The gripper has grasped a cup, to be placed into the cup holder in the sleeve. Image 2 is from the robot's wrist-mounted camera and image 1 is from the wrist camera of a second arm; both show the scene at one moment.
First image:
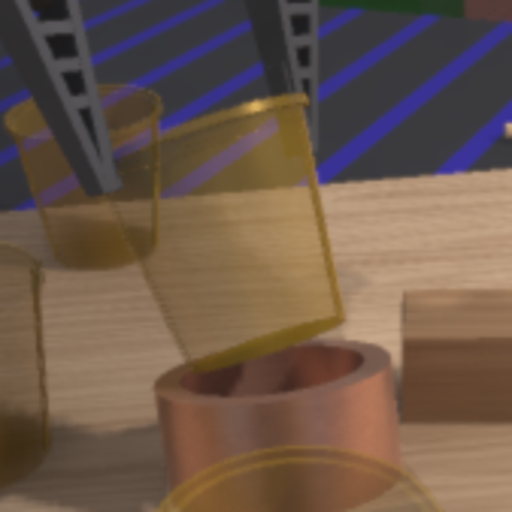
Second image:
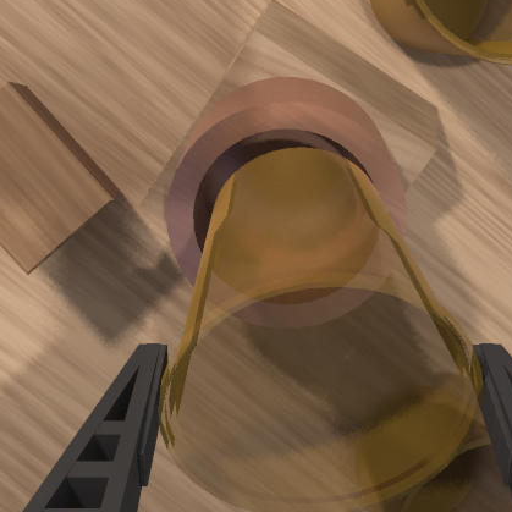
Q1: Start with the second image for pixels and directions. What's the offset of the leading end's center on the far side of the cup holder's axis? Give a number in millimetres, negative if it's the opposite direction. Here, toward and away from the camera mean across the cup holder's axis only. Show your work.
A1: The second image: leading end at [297, 220], cup holder at [286, 218]
The first image: leading end at [268, 345], cup holder at [272, 369]
Let g be the gap along the axis, d the offset away from the second image's camera, and s the offset to the right in the second image
s ≈ 2.3 mm
In the second image it looks 0.4 mm out along the axis: 0.39 g + 0.92 d - 0.02 s = 0.4
In the first image it looks 5.5 mm out along the axis: 0.97 g + 0.19 d - 0.16 s = 5.5
Solving: g = 6.5 mm, d = -2.3 mm
=> -2.3

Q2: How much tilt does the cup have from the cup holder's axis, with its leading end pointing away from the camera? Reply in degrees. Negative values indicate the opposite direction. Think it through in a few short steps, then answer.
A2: If it were straight, the cup would be seen about 23° from end-on
It's seen about 36° from end-on
Its rear end leans 36 - 23 = 13° away from the camera, so its leading end points towards the camera
=> -13

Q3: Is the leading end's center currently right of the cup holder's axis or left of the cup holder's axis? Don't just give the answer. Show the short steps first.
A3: Leading end at [297, 220], cup holder at [286, 218]
Gap along the axis ≈ 6.5 mm
Pushed straight in, it lands at [296, 209]
Its miss has a component of 10.1 px right
Scale that way ≈ 4.38 px/mm
Offset = 10.1 / 4.38 = 2.3 mm
=> Right

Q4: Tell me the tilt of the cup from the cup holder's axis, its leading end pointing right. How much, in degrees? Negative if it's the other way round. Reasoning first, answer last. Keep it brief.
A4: Leading end at [297, 220]
50 mm back along its center line: [322, 409]
If it were straight, that would be at [303, 350]
The difference has a component of 18.4 px right
At about 6.42 px/mm, that's 18.4 / 6.42 = 2.9 mm
Its rear end leans asin(2.9 / 50) = 3° that way, so its leading end points left
=> -3

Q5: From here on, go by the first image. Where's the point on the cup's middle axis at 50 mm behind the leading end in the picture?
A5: [196, 133]

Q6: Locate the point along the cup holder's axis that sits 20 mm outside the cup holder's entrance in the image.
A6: [261, 285]

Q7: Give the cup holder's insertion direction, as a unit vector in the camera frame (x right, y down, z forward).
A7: [0.12, 0.96, 0.24]

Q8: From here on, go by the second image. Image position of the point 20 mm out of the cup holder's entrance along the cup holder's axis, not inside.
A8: [287, 257]

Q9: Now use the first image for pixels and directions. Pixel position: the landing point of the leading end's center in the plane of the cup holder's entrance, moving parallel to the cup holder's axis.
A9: [271, 372]
